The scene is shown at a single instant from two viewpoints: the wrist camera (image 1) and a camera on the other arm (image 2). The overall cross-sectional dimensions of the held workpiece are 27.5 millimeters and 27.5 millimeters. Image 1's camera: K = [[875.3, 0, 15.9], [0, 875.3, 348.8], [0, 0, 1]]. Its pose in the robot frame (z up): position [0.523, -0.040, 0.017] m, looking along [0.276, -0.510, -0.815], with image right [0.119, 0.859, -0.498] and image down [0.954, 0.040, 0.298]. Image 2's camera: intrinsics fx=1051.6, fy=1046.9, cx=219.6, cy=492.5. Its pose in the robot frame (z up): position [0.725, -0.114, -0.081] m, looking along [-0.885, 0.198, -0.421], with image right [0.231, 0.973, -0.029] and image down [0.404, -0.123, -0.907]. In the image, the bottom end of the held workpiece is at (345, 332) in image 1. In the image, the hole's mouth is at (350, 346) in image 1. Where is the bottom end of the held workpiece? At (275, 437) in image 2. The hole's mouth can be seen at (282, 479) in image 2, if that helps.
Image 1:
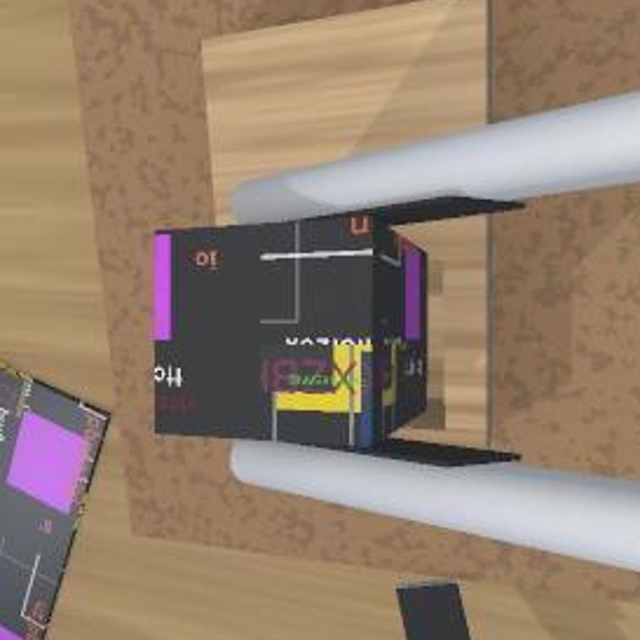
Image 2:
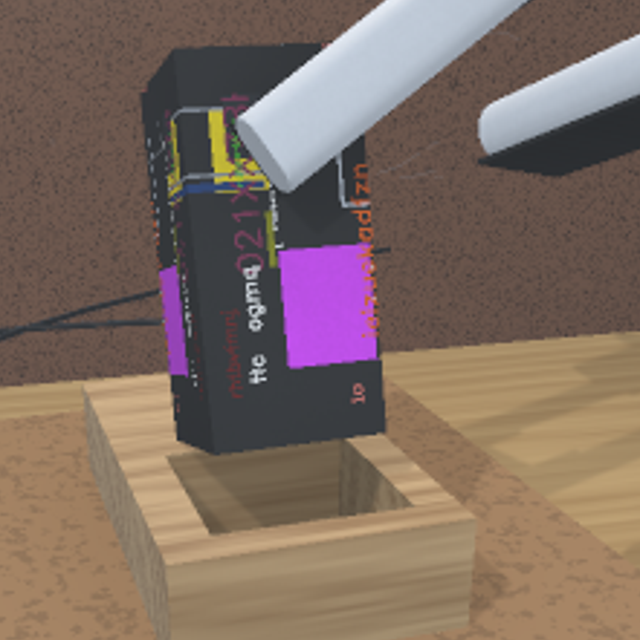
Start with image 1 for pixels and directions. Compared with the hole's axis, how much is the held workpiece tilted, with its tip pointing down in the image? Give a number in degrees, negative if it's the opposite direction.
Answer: +16
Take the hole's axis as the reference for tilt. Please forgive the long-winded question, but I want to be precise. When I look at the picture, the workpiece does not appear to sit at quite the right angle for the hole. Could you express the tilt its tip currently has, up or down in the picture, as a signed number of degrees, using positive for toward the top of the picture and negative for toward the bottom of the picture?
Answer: -16°
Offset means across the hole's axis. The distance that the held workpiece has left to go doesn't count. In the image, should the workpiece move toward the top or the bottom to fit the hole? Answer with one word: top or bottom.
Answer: bottom
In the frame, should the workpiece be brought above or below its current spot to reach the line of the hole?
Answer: Below
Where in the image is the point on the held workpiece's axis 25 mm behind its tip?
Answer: (314, 332)
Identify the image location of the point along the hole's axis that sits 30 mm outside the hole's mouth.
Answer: (315, 400)
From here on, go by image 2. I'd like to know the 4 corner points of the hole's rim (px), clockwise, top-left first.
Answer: (164, 455), (340, 433), (415, 506), (211, 536)
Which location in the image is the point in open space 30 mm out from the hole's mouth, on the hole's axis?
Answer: (281, 297)
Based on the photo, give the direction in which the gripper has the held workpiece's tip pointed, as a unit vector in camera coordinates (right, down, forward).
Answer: [0.10, 0.98, 0.16]
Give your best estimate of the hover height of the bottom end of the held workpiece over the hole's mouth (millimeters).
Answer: 6 mm
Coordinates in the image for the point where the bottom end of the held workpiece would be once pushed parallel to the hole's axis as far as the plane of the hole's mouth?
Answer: (275, 468)
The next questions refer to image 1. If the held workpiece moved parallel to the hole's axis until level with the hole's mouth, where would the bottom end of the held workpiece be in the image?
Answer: (351, 323)
